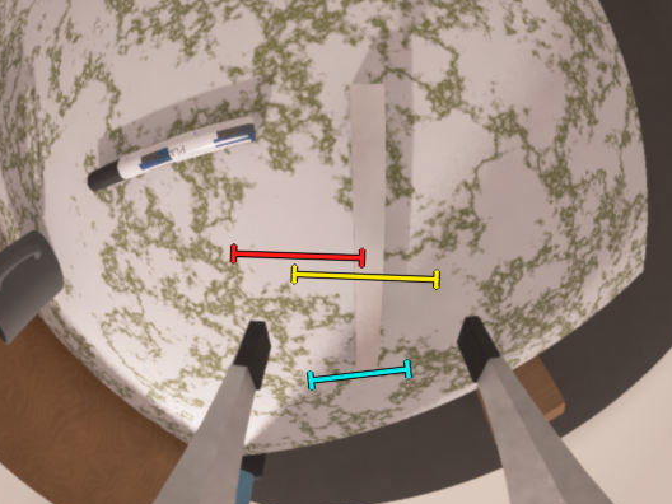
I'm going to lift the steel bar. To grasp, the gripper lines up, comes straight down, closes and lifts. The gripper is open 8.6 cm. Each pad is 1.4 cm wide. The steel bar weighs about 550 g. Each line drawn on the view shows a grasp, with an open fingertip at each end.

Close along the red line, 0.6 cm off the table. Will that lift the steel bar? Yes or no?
No
